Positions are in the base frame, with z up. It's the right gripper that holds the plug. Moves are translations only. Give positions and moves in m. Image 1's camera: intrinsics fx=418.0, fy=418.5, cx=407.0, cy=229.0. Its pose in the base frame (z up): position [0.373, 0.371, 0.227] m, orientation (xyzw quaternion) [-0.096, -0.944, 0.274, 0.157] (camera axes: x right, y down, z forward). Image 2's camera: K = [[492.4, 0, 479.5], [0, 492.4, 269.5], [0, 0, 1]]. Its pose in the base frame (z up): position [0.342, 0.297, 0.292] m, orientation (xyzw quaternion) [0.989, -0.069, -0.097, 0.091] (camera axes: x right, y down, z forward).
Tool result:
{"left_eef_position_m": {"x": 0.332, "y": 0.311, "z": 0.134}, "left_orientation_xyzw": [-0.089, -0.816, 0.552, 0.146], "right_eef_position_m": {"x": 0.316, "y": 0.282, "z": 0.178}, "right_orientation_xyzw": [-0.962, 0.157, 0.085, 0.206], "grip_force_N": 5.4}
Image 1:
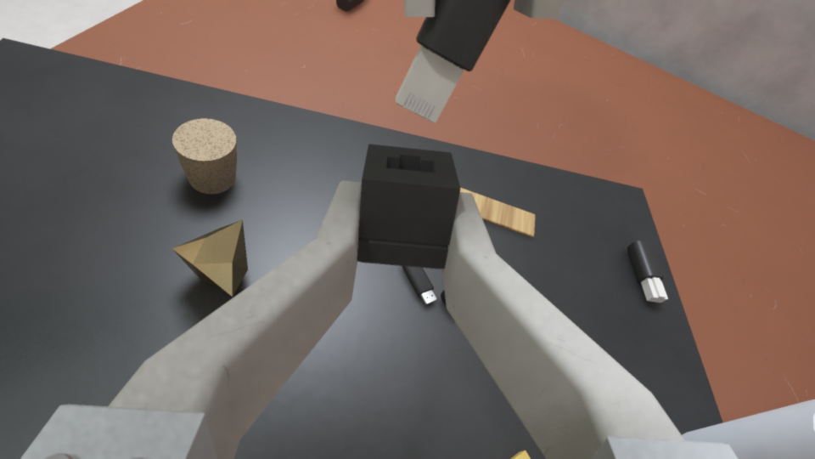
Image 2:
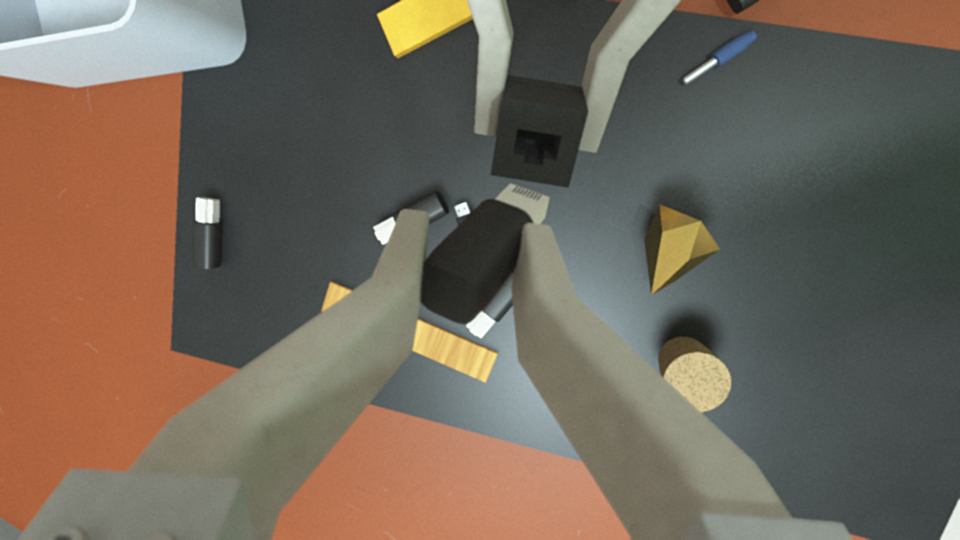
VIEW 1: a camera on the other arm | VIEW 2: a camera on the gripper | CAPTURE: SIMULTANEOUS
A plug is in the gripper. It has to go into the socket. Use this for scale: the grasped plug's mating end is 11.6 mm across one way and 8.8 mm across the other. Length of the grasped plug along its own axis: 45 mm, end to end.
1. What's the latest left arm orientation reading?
[-0.089, -0.816, 0.552, 0.146]
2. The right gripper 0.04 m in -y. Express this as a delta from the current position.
{"x": 0.000, "y": -0.040, "z": 0.000}
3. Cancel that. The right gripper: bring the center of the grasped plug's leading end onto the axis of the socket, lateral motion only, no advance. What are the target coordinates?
{"x": 0.320, "y": 0.292, "z": 0.183}
